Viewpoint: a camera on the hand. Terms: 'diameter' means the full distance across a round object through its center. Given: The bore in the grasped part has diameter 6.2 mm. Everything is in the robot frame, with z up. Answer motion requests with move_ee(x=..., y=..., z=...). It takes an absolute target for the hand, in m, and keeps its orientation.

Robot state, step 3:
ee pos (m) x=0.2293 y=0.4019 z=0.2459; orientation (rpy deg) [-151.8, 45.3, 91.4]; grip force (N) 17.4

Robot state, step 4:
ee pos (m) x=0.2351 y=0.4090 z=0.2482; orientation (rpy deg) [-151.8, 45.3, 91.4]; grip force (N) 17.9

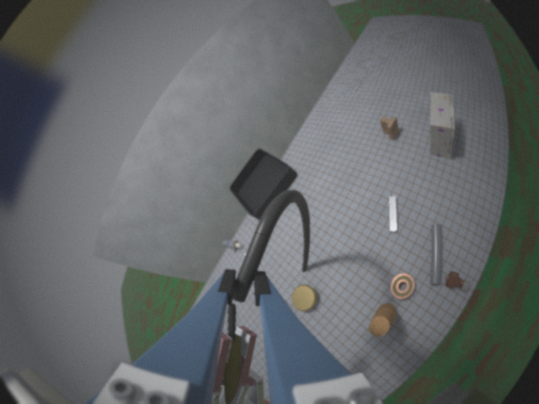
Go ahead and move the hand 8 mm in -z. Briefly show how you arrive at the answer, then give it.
Now at x=0.2351 y=0.4090 z=0.2482
Move by x=0.0000 y=0.0000 z=-0.0080
x: 0.2351 + 0.0000 = 0.2351
y: 0.4090 + 0.0000 = 0.4090
z: 0.2482 - 0.0080 = 0.2402
=> move_ee(x=0.2351, y=0.4090, z=0.2402)
